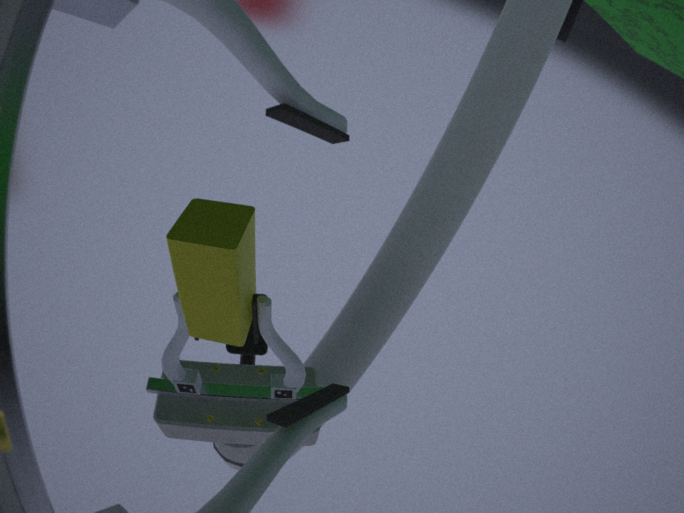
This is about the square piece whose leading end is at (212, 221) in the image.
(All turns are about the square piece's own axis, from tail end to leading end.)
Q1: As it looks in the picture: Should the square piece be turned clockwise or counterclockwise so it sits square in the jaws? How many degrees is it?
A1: 9.6 deg counterclockwise
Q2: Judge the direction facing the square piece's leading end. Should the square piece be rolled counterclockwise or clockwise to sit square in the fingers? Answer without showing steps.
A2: Counterclockwise
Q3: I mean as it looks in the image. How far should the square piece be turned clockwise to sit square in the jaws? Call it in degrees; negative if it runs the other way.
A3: -9.6
